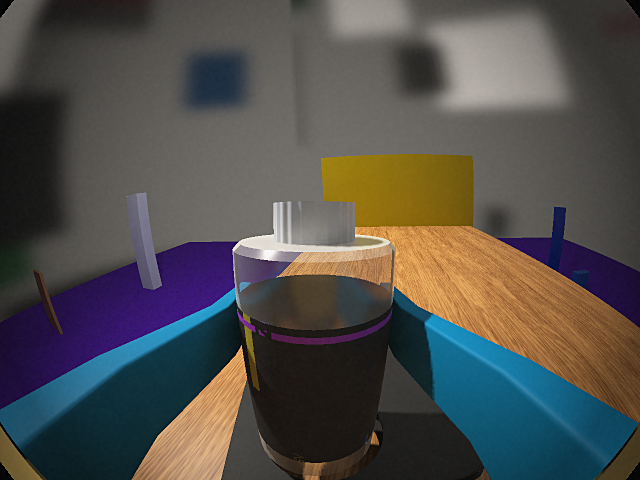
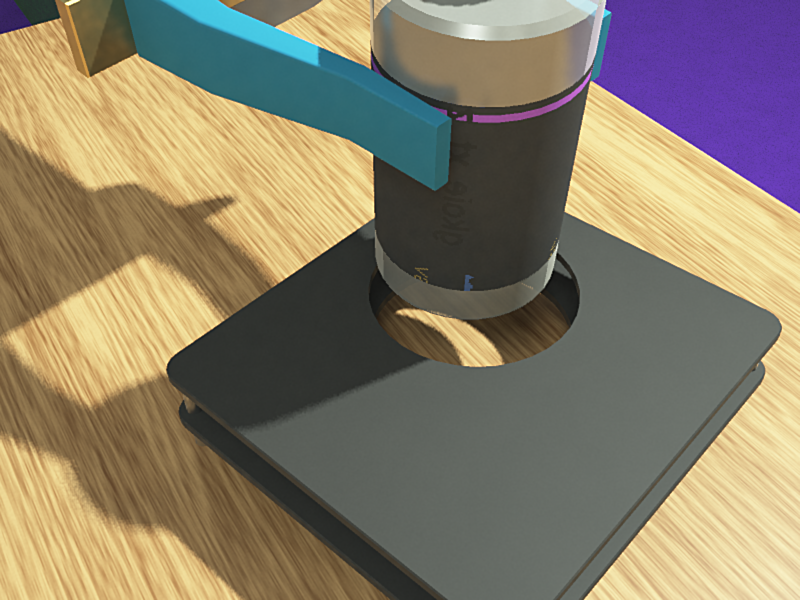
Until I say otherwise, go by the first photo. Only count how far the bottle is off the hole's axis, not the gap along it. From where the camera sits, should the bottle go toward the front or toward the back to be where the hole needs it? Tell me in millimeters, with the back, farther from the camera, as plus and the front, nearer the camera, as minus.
+6.4 mm

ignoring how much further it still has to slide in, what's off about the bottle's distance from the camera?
it's too close

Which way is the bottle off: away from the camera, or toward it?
toward

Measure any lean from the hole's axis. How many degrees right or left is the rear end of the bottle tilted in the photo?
4° right.

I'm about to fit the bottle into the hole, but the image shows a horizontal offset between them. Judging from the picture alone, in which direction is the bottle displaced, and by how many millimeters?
Left, 3.6 mm.

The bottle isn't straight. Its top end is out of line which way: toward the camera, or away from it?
away

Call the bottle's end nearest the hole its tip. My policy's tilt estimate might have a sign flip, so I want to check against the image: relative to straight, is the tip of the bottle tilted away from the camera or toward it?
The tip is tilted toward the camera.
